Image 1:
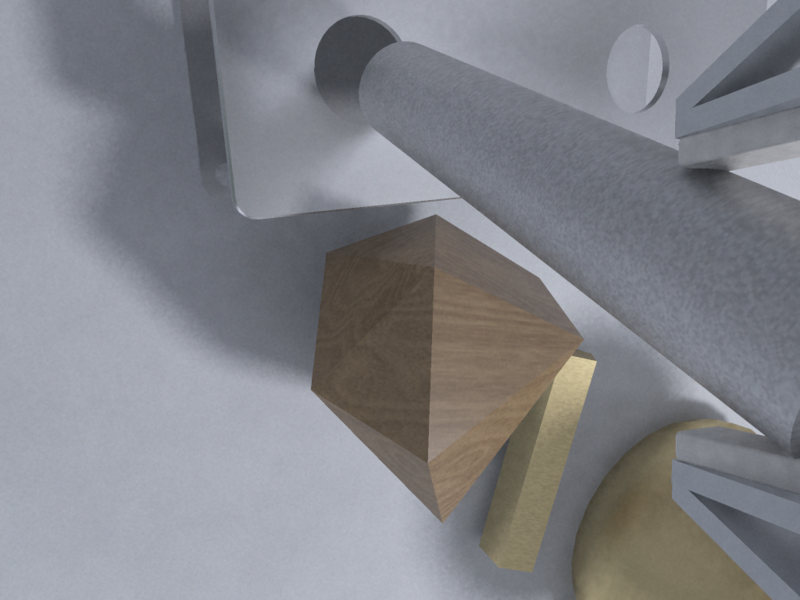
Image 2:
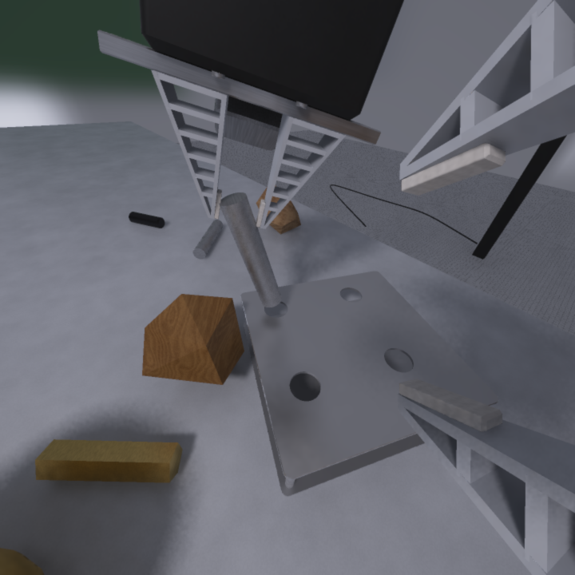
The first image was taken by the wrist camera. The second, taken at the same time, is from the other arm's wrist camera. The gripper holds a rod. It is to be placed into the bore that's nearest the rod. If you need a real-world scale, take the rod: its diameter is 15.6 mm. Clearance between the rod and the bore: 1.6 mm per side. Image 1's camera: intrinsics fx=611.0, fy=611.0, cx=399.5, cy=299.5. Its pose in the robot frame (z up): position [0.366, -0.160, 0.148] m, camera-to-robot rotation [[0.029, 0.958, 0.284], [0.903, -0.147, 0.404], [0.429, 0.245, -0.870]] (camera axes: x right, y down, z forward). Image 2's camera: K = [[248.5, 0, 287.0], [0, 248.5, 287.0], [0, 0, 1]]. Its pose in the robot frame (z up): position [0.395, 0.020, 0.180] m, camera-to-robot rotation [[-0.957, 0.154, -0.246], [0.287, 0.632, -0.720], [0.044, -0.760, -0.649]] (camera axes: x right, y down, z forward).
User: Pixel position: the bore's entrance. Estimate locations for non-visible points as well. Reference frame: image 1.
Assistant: [364, 71]

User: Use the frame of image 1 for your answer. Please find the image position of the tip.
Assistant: [402, 91]

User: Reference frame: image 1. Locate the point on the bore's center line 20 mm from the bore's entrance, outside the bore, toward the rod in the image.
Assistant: [413, 60]

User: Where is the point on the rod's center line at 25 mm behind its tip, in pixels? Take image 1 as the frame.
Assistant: [475, 134]

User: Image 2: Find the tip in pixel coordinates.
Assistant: [271, 299]

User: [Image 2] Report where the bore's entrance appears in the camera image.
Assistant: [276, 308]

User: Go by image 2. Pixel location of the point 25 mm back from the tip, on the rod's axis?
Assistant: [262, 275]

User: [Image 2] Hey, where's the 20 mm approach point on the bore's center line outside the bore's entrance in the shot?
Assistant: [276, 289]

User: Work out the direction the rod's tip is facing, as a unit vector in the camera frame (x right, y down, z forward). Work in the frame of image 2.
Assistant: [0.22, 0.71, 0.67]

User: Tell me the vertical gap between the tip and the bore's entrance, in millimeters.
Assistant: 12.4 mm

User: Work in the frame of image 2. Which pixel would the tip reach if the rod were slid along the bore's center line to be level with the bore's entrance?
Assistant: [271, 311]

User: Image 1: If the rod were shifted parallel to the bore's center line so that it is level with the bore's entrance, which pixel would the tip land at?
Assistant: [373, 94]

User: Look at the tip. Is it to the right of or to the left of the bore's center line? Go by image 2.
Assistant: left

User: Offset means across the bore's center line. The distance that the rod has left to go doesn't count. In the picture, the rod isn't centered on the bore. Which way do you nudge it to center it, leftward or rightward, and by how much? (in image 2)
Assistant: Rightward, 3.5 mm

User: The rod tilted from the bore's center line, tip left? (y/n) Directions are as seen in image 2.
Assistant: no

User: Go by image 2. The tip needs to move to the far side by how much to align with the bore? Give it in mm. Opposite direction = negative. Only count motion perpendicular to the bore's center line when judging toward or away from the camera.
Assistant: 2.7

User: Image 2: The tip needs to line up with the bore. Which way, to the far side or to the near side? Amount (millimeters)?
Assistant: far side, 2.7 mm

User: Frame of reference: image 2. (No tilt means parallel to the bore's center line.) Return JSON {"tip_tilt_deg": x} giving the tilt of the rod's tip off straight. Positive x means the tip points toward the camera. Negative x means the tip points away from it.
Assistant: {"tip_tilt_deg": -2}

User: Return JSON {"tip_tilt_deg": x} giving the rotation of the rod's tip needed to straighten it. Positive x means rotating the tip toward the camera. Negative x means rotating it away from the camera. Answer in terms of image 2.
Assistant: {"tip_tilt_deg": 2}
